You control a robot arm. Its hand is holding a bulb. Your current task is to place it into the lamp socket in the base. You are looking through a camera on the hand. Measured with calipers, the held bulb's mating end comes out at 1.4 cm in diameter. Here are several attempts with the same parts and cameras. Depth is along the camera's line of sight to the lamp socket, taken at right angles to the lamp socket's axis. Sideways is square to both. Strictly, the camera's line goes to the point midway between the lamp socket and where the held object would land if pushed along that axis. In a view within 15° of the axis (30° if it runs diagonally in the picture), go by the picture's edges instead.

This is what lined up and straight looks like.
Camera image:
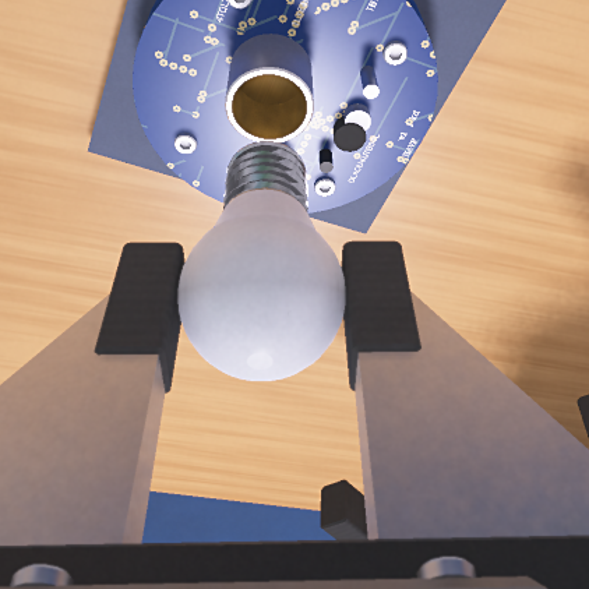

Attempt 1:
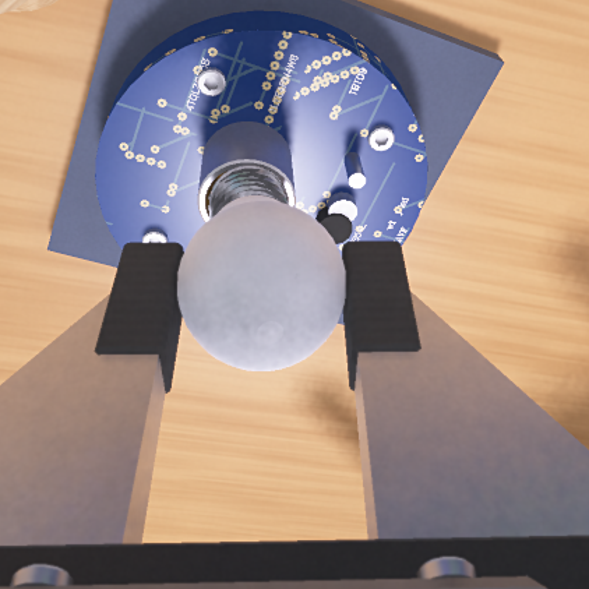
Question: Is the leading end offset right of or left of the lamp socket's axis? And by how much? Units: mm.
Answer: right, 0.2 mm

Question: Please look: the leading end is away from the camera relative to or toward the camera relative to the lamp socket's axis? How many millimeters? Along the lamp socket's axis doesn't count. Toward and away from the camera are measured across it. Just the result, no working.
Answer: toward, 1.5 mm

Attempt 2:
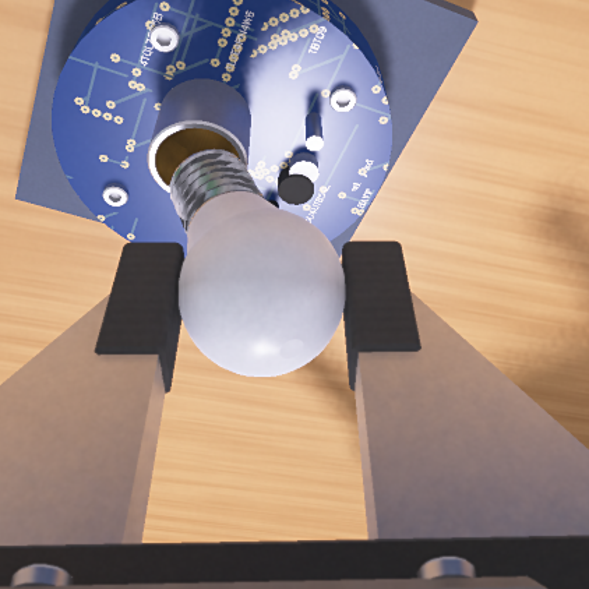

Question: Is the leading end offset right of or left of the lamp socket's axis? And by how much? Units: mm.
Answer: right, 2.3 mm

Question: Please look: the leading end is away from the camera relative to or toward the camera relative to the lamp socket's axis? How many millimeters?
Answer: away, 0.3 mm

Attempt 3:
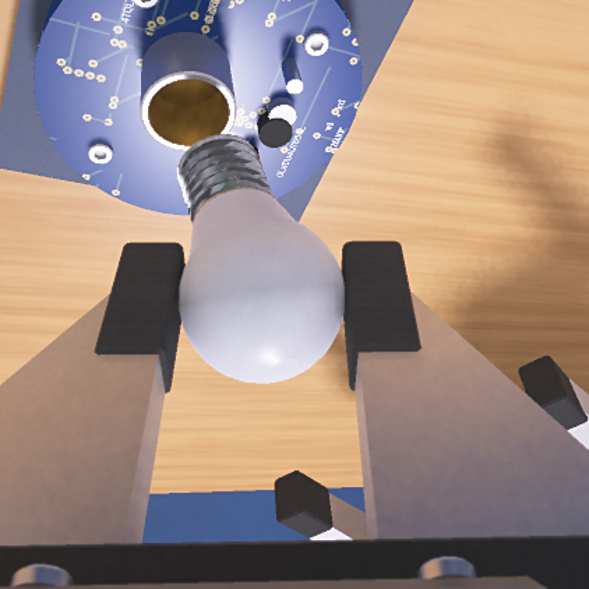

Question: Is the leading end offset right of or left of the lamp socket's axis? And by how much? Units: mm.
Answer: right, 4.1 mm

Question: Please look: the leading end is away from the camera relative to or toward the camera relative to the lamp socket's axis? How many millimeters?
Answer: 0.0 mm

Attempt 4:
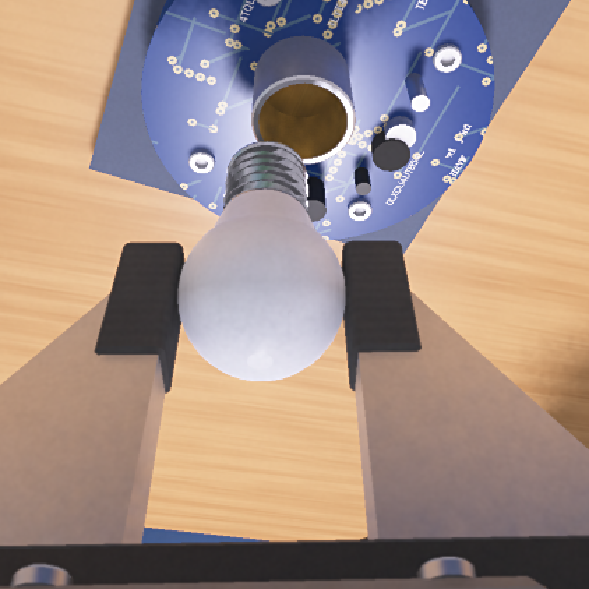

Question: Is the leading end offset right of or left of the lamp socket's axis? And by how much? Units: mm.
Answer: left, 6.2 mm

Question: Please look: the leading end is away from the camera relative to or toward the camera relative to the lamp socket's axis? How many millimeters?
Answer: away, 8.7 mm

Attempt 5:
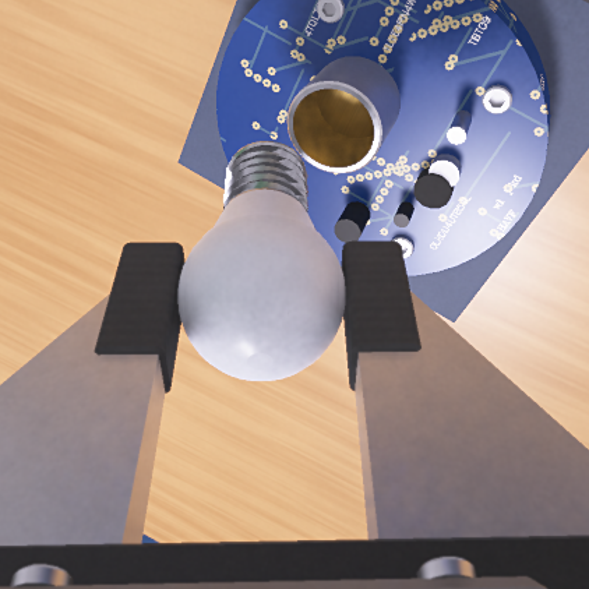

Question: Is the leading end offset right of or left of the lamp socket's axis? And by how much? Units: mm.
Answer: left, 4.1 mm

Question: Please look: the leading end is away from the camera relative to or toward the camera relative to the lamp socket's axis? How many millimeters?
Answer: away, 9.7 mm

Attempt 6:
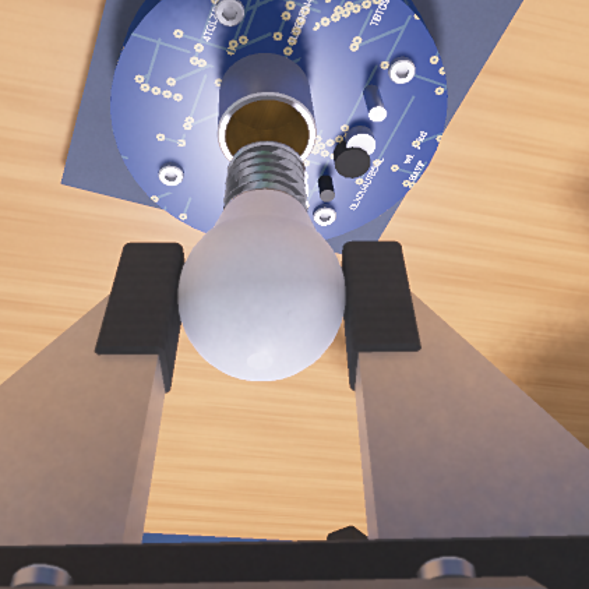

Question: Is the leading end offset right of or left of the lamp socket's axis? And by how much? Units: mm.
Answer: left, 0.4 mm

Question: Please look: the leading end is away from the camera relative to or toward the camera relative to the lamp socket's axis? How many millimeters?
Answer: away, 3.4 mm

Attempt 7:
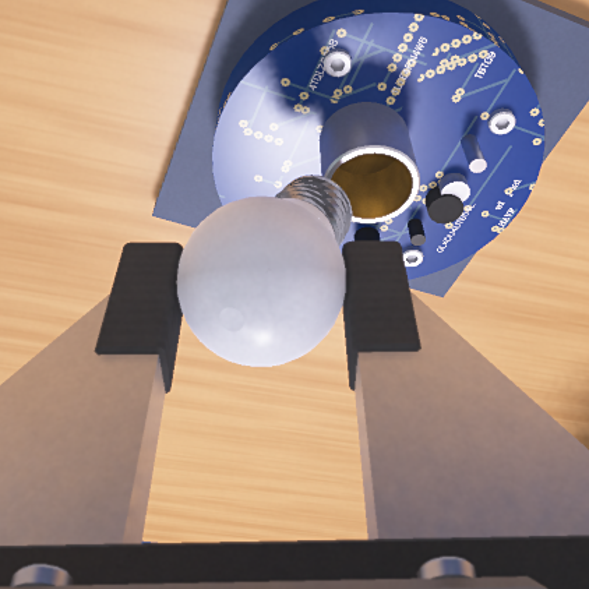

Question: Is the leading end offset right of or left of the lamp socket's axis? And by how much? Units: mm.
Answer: left, 10.4 mm

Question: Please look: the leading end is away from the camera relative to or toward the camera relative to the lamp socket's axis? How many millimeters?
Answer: away, 1.0 mm
